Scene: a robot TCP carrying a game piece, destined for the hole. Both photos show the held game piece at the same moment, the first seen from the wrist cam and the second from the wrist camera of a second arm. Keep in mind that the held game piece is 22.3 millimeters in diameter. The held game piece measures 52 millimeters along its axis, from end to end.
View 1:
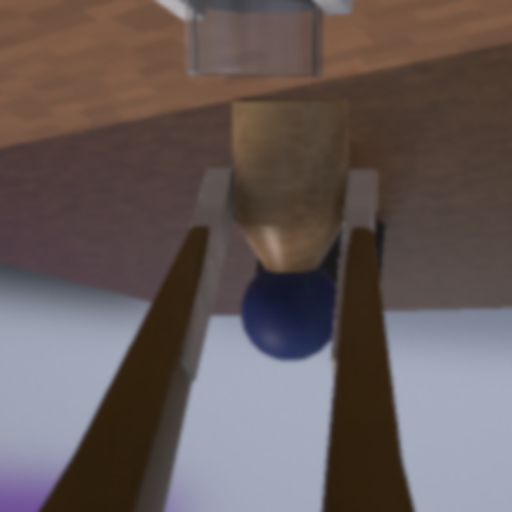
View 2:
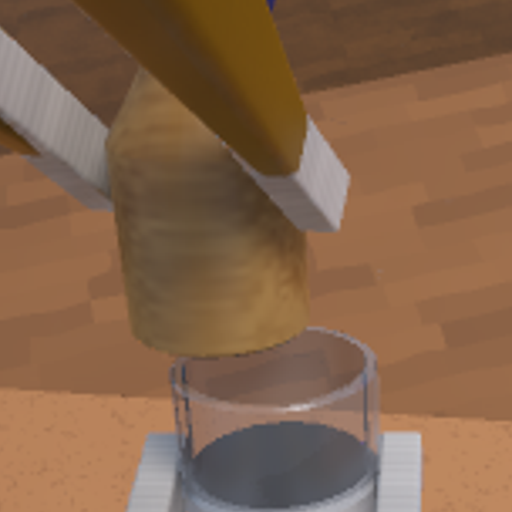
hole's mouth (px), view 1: [256, 75]
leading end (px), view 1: [291, 99]
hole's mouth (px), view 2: [274, 363]
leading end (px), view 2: [221, 323]
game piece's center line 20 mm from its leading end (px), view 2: [206, 166]
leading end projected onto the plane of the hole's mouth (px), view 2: [225, 357]
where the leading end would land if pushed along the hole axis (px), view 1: [291, 75]
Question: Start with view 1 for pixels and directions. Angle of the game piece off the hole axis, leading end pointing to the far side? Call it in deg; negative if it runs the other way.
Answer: 0
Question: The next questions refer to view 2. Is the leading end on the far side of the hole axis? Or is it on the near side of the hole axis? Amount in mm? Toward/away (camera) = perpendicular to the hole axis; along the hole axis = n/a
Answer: far side, 3 mm
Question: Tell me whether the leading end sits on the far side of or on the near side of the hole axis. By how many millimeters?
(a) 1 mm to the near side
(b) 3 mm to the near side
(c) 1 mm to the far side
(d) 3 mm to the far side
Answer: d
